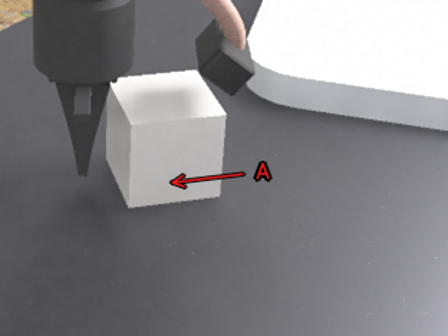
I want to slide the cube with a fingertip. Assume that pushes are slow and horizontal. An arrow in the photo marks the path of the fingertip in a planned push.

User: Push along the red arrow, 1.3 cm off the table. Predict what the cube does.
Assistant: It slides, and turns clockwise by about 40° (seen from above).
